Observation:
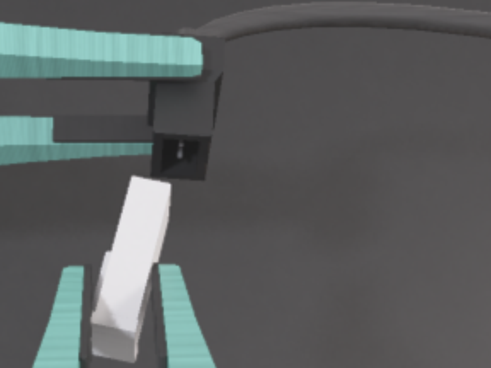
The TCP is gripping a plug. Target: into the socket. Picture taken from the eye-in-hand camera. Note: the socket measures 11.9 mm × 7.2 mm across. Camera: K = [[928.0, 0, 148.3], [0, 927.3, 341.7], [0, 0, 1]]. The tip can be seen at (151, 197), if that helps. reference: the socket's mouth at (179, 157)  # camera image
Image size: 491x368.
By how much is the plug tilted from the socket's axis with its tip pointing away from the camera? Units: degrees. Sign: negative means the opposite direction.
0
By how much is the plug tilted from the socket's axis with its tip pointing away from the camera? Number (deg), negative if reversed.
0
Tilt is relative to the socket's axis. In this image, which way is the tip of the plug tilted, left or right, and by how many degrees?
Right, 9 degrees
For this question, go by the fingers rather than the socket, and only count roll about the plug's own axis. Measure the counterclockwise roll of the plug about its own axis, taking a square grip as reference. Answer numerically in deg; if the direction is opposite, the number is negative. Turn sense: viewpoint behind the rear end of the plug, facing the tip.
0
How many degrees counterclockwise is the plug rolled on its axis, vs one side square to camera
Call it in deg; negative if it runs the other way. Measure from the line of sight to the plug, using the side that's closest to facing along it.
6
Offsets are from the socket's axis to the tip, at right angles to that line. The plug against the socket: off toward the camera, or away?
toward the camera
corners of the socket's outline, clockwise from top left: (163, 138), (200, 141), (195, 176), (160, 173)
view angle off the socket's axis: 55 deg
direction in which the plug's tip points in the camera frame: [0.22, -0.89, 0.39]
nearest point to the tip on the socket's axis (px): (174, 240)
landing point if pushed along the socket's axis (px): (157, 110)
